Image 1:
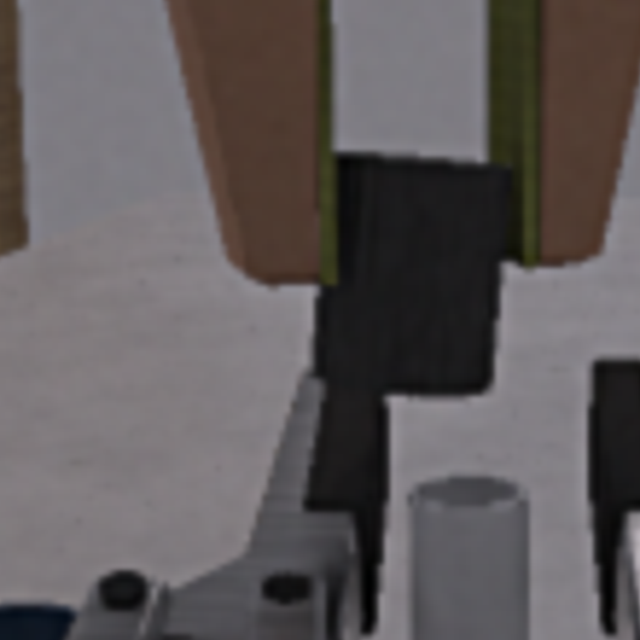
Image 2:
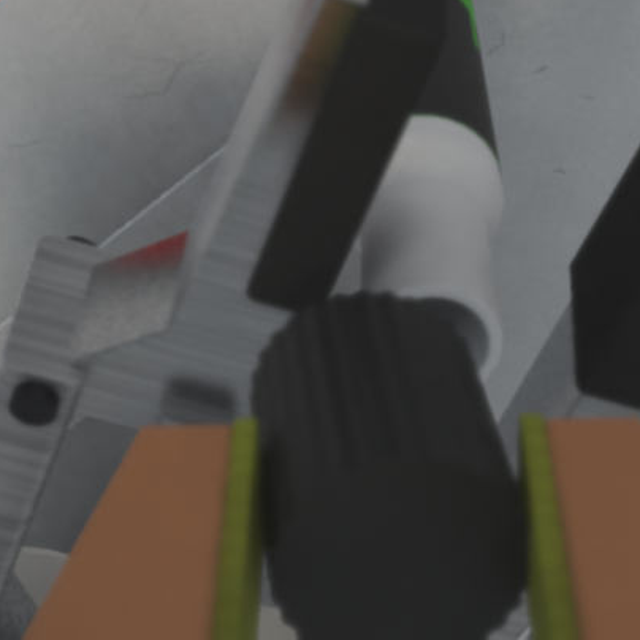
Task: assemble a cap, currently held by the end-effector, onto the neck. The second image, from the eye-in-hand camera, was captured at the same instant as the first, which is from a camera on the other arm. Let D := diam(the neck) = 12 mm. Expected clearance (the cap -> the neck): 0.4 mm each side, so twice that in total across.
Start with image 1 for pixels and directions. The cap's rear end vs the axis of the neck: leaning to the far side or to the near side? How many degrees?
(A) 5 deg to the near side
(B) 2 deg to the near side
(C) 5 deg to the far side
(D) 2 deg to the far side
C

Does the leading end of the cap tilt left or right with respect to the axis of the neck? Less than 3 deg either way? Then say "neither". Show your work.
Leading end at (401, 381)
20 mm back along its center line: (418, 177)
If it were straight, that would be at (398, 178)
The difference has a component of 20.0 px right
At about 10.41 px/mm, that's 20.0 / 10.41 = 1.9 mm
Its rear end leans asin(1.9 / 20) = 5° that way, so its leading end points left
=> left

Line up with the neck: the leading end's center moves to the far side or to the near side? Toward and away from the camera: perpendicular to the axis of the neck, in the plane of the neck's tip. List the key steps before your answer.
Image 1: leading end at (401, 381), neck at (469, 491)
Image 2: leading end at (363, 389), neck at (431, 345)
Let g be the gap along the axis, d the offset away from image 1's camera, and s the offset to the right in image 1
s ≈ -6.6 mm
In image 1 it looks 10.8 mm out along the axis: 0.95 g + 0.3 d + 0.01 s = 10.8
In image 2 it looks 3.1 mm out along the axis: 0.56 g - 0.77 d + 0.3 s = 3.1
Solving: g = 11.0 mm, d = 1.4 mm
=> near side
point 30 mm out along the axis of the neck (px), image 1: (467, 188)
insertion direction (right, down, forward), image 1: [0.00, 0.97, 0.25]
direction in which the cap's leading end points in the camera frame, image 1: [-0.09, 0.98, 0.17]
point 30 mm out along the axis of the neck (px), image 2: (449, 589)
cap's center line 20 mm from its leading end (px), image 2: (398, 549)
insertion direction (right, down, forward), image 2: [0.04, -0.47, 0.88]
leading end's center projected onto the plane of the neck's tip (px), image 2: (362, 313)
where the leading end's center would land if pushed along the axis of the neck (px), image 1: (403, 487)

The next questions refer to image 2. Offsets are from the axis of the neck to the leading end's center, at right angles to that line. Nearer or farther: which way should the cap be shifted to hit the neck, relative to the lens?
Farther

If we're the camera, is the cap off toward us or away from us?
toward us
